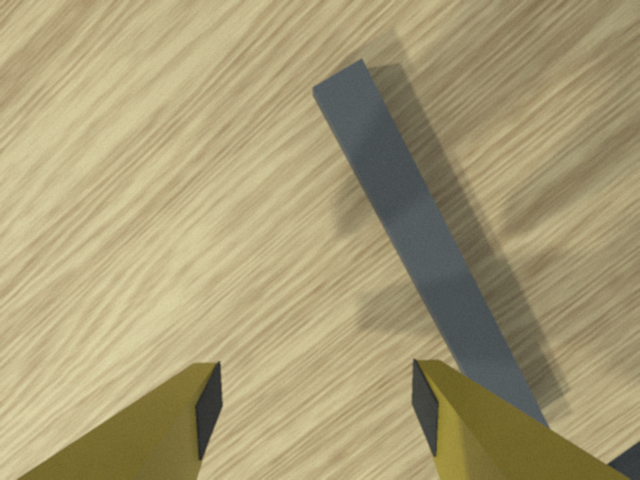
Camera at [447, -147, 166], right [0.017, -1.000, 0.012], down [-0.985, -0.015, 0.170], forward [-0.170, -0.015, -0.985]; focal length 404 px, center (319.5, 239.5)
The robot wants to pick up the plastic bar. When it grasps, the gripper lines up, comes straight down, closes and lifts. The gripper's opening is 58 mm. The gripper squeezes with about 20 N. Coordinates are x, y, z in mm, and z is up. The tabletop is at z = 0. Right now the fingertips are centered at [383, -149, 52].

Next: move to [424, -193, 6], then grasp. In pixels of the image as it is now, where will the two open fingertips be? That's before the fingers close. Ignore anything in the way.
[356, 232] and [500, 230]

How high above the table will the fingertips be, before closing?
6 mm

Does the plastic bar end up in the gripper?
Yes
